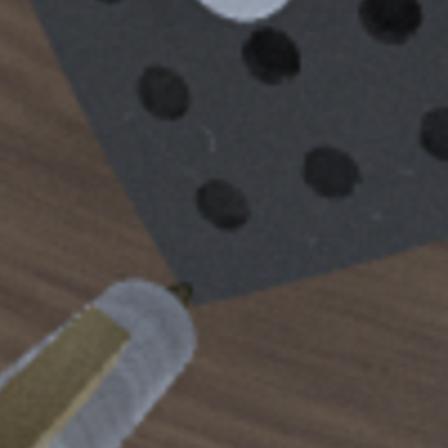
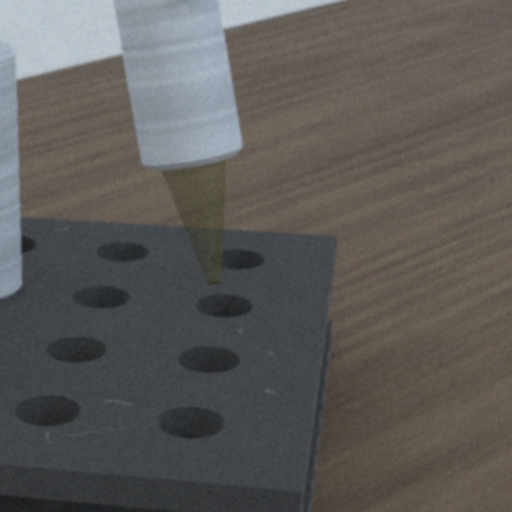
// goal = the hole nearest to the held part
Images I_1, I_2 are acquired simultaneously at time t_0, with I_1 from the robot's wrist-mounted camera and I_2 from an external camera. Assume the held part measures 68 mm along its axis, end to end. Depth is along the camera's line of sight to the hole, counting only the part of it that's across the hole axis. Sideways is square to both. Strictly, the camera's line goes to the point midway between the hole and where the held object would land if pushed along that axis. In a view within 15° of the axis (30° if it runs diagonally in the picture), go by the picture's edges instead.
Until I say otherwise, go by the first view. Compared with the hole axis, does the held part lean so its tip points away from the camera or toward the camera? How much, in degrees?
away, 13.9°

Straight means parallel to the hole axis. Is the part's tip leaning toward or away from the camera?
It's leaning away from the camera.

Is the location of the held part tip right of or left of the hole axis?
right

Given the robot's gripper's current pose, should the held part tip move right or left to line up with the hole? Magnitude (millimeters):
left, 2.9 mm

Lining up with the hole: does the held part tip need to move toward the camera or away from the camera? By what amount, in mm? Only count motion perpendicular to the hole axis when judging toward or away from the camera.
toward, 1.5 mm

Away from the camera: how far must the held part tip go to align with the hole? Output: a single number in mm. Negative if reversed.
-1.5
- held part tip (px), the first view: (187, 287)
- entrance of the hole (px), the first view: (222, 205)
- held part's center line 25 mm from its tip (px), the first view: (135, 338)
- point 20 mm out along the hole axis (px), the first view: (185, 258)
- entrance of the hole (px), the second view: (190, 422)
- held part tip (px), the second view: (214, 283)
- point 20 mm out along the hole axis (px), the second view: (192, 309)
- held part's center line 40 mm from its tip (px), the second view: (170, 28)
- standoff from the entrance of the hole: 24.5 mm
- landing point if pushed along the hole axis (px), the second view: (211, 423)
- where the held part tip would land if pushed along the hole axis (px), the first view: (232, 219)

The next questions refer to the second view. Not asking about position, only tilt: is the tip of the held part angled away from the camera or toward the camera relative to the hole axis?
toward

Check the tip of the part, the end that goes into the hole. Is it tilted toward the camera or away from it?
Toward the camera
